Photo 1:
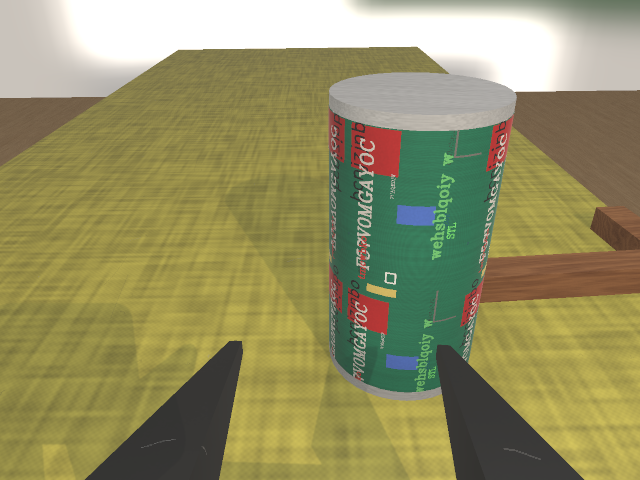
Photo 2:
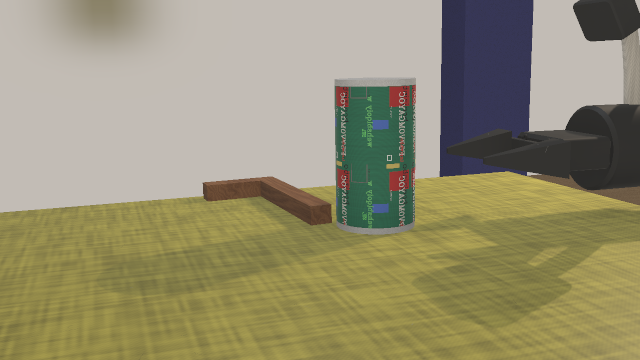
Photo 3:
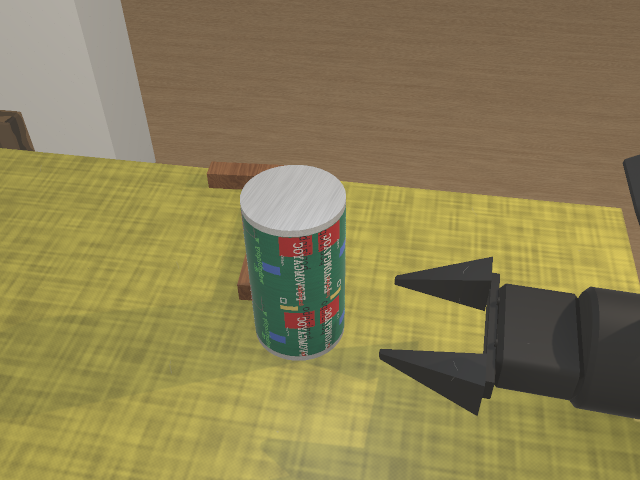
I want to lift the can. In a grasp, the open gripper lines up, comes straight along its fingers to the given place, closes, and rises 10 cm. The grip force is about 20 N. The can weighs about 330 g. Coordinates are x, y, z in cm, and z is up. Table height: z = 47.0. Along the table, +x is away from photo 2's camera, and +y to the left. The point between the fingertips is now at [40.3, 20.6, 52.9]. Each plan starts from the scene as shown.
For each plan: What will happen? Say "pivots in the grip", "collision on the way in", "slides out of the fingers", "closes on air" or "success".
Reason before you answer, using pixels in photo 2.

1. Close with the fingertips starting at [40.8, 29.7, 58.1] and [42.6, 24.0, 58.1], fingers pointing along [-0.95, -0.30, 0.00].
Open fingertips: [351, 92] and [419, 90]
Their height above the table: 11.1 cm
Way in: a finger hits the can at [341, 93].
Answer: collision on the way in

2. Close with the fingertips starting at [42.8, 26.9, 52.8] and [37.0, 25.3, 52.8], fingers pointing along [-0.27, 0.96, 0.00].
Open fingertips: [383, 153] and [411, 163]
Their height above the table: 5.8 cm
Way in: a finger hits the can at [402, 150].
Answer: collision on the way in
